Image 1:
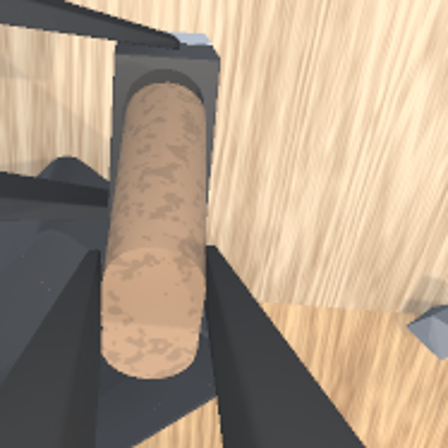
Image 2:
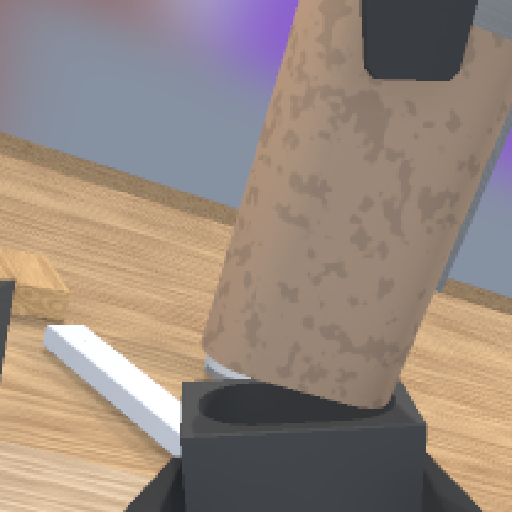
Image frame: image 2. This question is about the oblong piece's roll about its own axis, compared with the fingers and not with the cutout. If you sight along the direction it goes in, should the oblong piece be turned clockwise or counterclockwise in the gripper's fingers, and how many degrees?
Counterclockwise, 5.0 degrees
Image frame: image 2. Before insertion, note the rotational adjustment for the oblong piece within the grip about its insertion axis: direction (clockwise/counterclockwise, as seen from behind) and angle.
Counterclockwise, 5.0°
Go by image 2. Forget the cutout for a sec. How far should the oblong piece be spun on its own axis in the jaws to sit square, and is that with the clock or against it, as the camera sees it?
5.0 degrees against the clock
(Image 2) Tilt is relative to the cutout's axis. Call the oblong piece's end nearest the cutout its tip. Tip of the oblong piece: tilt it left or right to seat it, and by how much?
Right by 18.9°
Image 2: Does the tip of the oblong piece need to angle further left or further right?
Further right
